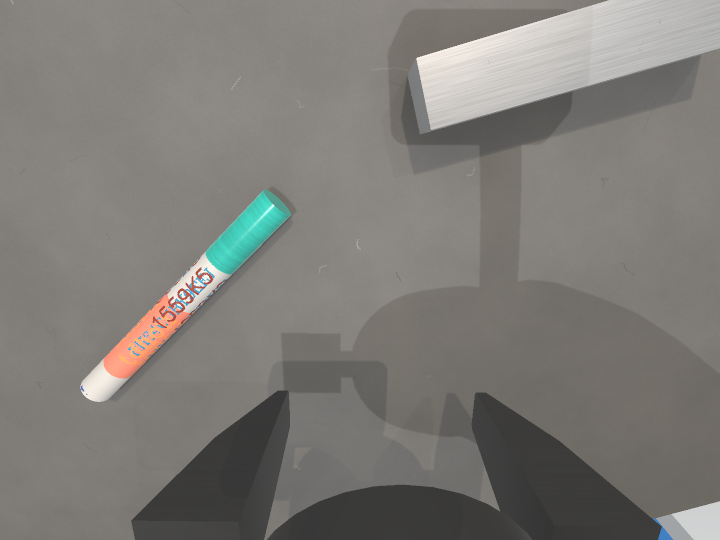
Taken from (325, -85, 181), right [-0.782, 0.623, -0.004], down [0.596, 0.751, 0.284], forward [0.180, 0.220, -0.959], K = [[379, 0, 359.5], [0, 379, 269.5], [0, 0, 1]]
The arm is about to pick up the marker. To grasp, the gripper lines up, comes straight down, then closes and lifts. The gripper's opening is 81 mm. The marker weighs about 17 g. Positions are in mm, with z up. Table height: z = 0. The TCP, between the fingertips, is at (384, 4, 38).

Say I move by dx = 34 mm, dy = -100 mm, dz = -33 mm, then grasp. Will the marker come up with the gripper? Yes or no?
Yes

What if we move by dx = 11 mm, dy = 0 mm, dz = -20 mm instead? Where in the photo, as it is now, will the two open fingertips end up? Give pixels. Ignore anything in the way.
(280, 393) and (443, 395)

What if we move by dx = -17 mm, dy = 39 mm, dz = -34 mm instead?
(372, 398) and (521, 400)

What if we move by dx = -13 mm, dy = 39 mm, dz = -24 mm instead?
(366, 415) and (522, 417)

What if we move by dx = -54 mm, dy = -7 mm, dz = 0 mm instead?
(375, 326) and (572, 328)

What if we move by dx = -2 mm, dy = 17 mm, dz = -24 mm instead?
(323, 397) and (481, 399)
